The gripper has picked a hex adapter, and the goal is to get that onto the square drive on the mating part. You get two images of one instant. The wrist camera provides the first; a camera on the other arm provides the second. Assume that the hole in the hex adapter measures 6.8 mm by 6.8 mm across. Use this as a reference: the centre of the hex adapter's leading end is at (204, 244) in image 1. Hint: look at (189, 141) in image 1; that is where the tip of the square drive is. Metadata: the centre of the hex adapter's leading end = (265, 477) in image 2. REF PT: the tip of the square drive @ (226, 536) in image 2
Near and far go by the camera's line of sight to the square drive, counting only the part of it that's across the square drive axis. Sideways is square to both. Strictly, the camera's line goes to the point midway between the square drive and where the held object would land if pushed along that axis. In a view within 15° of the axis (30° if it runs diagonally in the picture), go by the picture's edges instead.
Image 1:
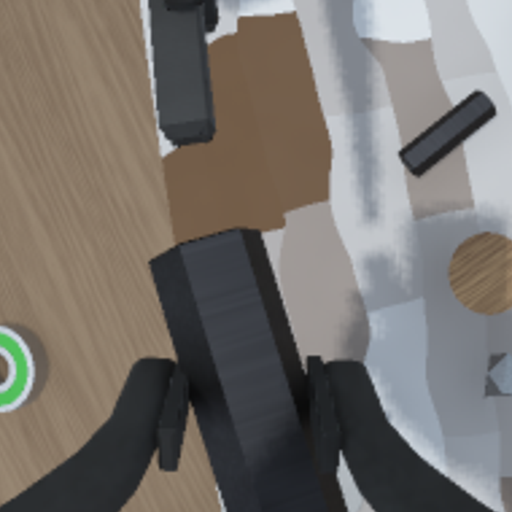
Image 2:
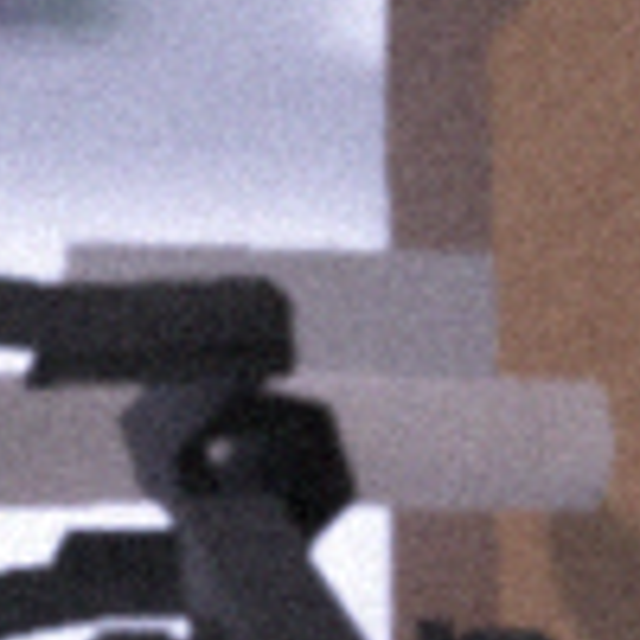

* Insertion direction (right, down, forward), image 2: [0.21, 0.25, -0.94]
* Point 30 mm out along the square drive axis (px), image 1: (216, 384)
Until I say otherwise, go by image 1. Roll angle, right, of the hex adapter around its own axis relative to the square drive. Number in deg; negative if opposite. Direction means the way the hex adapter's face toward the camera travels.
14.6
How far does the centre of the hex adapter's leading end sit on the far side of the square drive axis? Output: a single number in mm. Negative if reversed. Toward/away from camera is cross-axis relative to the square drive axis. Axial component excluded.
4.9
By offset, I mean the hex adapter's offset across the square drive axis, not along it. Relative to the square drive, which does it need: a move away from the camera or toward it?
toward
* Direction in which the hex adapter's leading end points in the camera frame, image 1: [-0.30, -0.95, 0.09]
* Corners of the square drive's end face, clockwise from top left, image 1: (164, 138), (206, 132), (213, 143), (173, 149)
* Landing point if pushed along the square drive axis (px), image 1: (194, 151)
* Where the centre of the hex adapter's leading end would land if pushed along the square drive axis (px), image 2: (298, 528)
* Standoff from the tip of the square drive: 12.4 mm
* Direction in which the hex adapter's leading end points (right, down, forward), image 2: [0.19, 0.08, -0.98]
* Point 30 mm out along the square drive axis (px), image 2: (169, 427)
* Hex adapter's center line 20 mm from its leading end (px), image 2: (227, 455)
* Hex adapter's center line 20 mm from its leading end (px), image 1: (250, 394)
